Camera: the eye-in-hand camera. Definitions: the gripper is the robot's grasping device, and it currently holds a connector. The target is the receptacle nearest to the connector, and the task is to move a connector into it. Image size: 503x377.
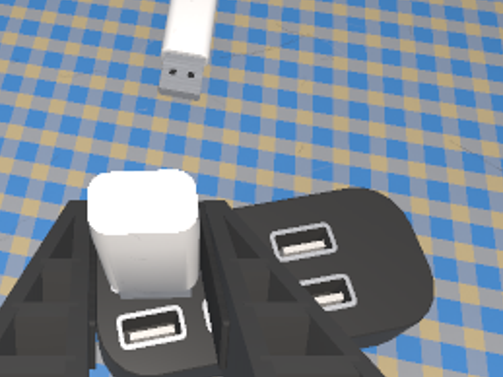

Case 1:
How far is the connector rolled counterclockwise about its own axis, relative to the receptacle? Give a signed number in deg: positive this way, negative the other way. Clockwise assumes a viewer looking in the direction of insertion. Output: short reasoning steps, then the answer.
Across its tip, its midline runs from [120, 285] to [190, 283]
Matched to the receptacle, that would run from [120, 291] to [189, 277]
So it's rolled about 10° clockwise
So: -10
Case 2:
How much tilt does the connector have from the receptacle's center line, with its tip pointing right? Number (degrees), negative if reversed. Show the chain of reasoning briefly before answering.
Tip at [155, 284]
30 mm back along its center line: [146, 229]
If it were straight, that would be at [164, 226]
The difference has a component of 18.6 px left
At about 7.31 px/mm, that's 18.6 / 7.31 = 2.5 mm
Its back end leans asin(2.5 / 30) = 5° that way, so its tip points right
So: 5
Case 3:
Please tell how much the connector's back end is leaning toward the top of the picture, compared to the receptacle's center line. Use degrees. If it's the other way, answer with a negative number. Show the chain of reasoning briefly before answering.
Tip at [155, 284]
30 mm back along its center line: [146, 229]
If it were straight, that would be at [164, 226]
The difference has a component of 2.8 px toward the bottom of the picture
At about 7.39 px/mm, that's 2.8 / 7.39 = 0.4 mm
Its back end leans asin(0.4 / 30) = 1° that way, so its tip points toward the top of the picture
So: -1
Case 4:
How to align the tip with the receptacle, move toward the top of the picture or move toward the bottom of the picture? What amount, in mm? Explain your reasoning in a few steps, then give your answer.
Tip at [155, 284], receptacle at [151, 327]
Gap along the axis ≈ 36.6 mm
Pushed straight in, it lands at [147, 329]
Its miss has a component of 2.7 px toward the bottom of the picture
Scale that way ≈ 5.17 px/mm
Offset = 2.7 / 5.17 = 0.5 mm
So: 0.5 mm up
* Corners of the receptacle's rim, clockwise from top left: [120, 320], [177, 309], [182, 334], [124, 345]
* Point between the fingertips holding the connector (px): [146, 220]
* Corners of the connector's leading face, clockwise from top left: [120, 271], [189, 269], [191, 297], [120, 299]
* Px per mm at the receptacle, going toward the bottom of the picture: 5.2
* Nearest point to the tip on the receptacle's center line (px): [159, 281]
